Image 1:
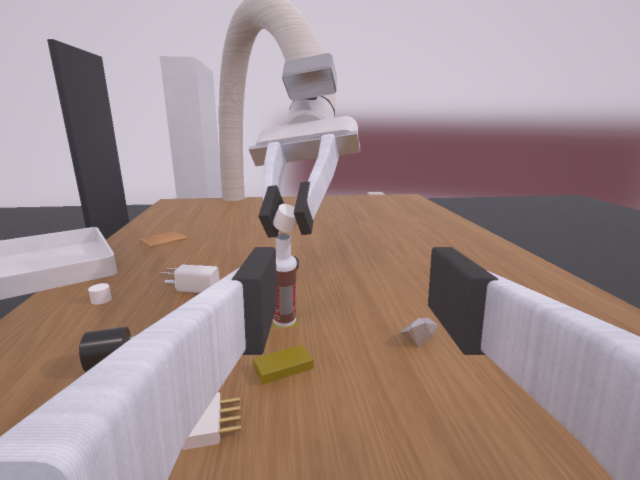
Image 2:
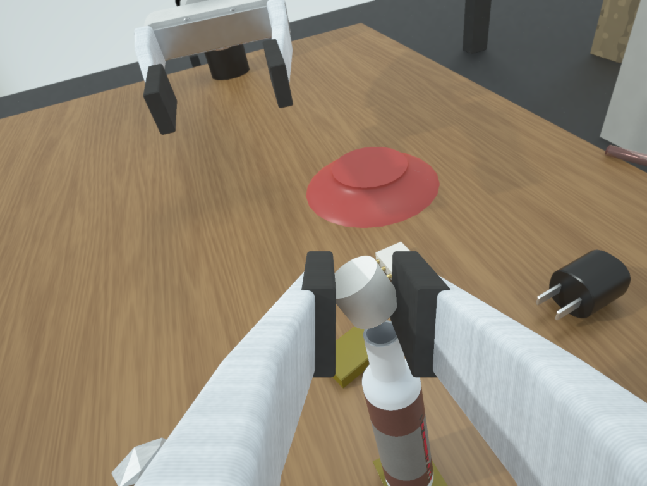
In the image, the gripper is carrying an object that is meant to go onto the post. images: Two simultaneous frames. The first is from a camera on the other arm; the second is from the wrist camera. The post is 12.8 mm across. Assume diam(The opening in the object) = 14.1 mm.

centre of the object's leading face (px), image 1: (283, 225)
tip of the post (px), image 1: (283, 236)
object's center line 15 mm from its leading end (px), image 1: (289, 210)
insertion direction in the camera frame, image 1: [-0.04, 0.88, 0.47]
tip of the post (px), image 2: (381, 332)
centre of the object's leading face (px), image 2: (375, 307)
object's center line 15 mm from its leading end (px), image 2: (351, 276)
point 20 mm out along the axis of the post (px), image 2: (372, 287)
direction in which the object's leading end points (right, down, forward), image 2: [0.56, 0.72, 0.42]
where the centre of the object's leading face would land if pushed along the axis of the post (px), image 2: (379, 330)
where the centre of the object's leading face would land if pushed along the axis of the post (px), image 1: (283, 237)
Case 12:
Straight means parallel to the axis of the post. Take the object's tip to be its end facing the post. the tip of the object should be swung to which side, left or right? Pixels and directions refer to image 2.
left
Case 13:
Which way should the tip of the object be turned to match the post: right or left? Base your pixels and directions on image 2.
Left
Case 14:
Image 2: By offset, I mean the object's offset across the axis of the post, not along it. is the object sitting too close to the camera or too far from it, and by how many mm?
too far from the camera, 1.0 mm
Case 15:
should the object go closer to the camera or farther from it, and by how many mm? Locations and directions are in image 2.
closer to the camera, 1.0 mm
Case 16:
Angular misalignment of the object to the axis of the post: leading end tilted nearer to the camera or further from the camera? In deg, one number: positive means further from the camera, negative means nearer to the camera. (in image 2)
-2
